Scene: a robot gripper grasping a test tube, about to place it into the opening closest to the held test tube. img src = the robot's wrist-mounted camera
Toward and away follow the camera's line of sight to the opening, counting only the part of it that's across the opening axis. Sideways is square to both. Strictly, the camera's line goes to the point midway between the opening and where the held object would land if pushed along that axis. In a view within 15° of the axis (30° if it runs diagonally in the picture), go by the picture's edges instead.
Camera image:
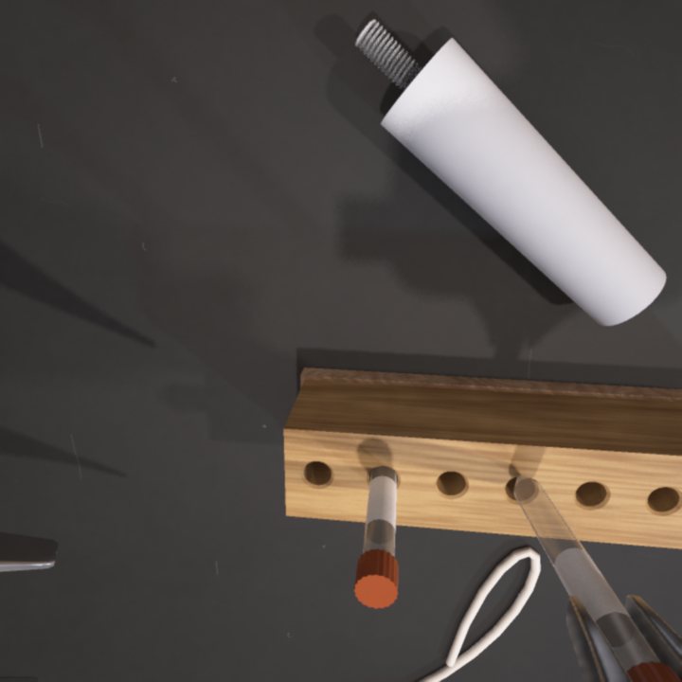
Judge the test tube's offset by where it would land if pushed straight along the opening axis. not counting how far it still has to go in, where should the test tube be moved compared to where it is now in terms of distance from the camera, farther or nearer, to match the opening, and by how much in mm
farther, 5.3 mm
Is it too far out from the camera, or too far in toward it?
Too far in toward the camera, 5.3 mm.
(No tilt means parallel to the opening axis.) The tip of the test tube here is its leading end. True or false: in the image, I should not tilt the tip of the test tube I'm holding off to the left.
True
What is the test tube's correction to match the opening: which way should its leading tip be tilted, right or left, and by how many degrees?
Right, 7 degrees
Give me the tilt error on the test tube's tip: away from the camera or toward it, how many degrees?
Away from the camera, 4°
